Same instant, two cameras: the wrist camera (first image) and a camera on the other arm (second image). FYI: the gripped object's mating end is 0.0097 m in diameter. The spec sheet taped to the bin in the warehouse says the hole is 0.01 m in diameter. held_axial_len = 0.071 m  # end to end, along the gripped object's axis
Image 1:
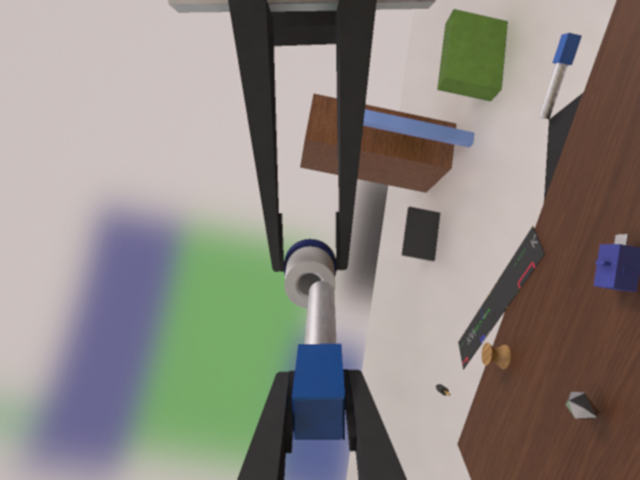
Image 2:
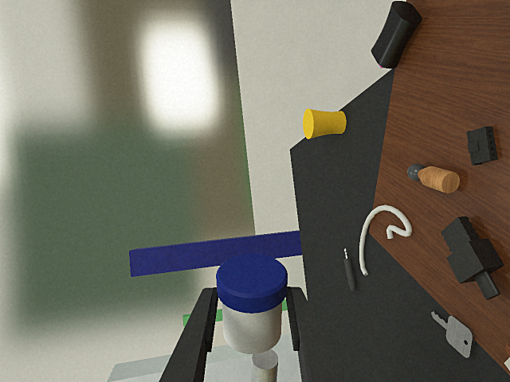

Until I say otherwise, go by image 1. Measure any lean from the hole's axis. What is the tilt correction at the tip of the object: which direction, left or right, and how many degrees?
Left, 2°
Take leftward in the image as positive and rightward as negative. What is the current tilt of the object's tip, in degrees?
-2°
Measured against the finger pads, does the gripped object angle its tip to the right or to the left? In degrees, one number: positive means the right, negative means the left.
2
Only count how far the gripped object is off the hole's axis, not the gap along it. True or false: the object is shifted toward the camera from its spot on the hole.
True
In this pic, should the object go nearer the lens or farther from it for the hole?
Farther
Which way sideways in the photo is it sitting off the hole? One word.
right
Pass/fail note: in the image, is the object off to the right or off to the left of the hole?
Off to the right
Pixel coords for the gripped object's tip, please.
(321, 292)
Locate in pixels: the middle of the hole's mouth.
(309, 285)
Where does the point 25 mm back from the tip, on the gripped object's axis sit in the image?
(321, 324)
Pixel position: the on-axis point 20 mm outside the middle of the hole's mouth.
(309, 307)
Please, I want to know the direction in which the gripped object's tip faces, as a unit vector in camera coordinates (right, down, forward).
[0.01, -0.31, 0.95]
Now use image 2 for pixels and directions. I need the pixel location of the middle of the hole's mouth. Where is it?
(252, 330)
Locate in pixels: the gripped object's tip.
(265, 358)
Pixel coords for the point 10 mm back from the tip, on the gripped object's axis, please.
(264, 377)
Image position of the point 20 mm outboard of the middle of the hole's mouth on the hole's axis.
(252, 370)
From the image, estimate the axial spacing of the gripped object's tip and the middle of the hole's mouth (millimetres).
12
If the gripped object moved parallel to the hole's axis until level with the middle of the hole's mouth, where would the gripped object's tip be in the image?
(265, 334)
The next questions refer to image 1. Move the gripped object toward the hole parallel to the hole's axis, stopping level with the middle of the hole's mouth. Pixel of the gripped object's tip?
(321, 280)
